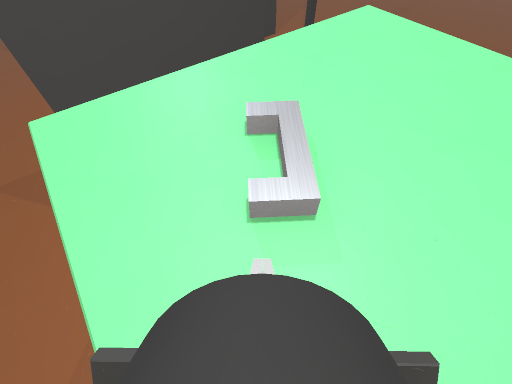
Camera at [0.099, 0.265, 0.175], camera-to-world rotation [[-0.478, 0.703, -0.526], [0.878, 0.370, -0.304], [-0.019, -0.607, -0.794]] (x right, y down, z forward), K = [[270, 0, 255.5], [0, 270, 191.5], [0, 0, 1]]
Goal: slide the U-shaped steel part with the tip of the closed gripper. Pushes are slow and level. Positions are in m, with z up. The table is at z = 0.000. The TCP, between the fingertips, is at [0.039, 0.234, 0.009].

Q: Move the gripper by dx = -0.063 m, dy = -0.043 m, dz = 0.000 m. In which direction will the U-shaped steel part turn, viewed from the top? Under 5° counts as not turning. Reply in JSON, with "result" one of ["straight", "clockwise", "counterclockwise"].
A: {"result": "clockwise"}
